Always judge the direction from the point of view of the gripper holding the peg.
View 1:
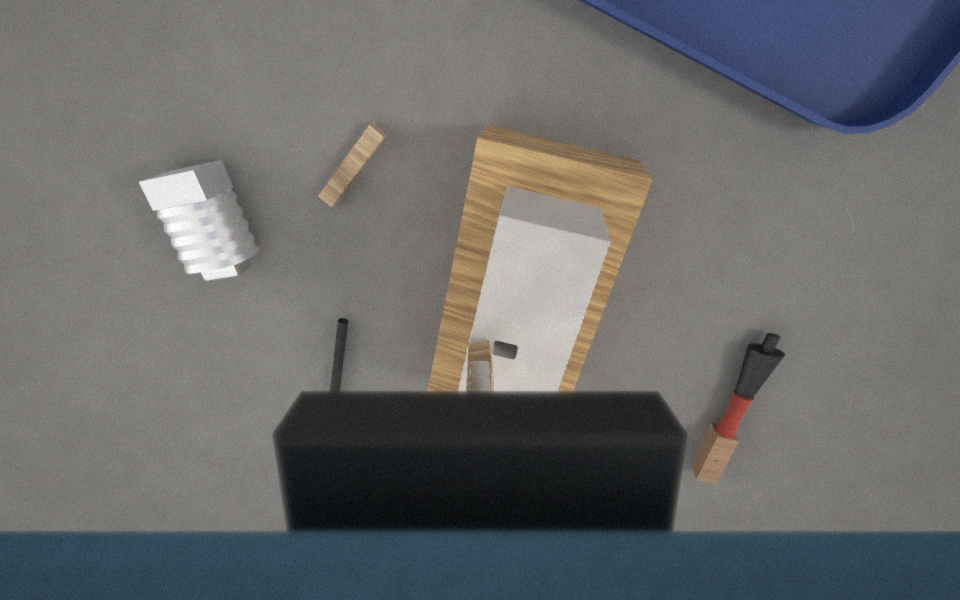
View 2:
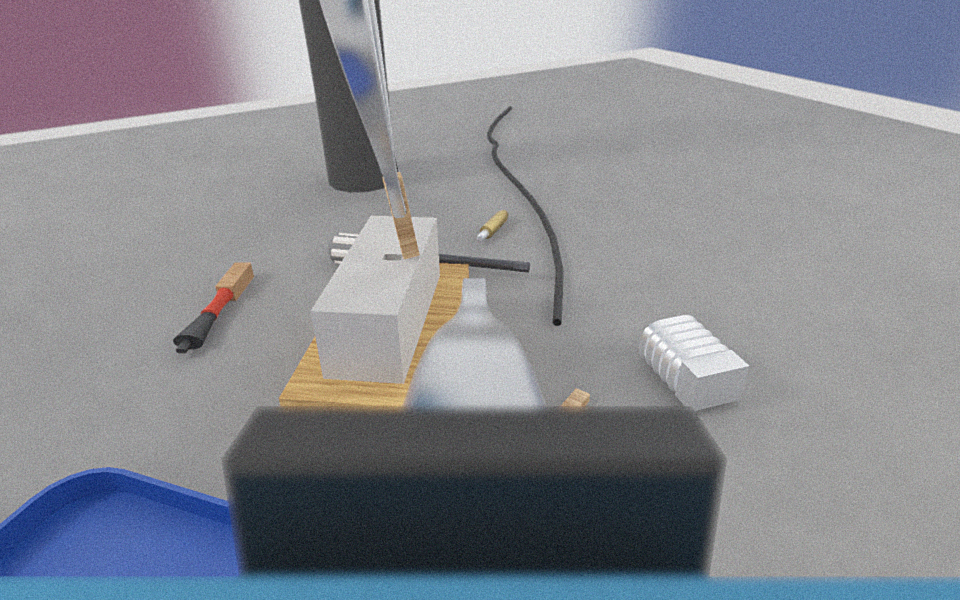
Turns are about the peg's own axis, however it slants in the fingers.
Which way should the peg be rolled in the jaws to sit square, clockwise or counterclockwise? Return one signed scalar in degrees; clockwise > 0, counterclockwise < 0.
11

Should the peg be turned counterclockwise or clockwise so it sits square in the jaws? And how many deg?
Clockwise, 11 degrees
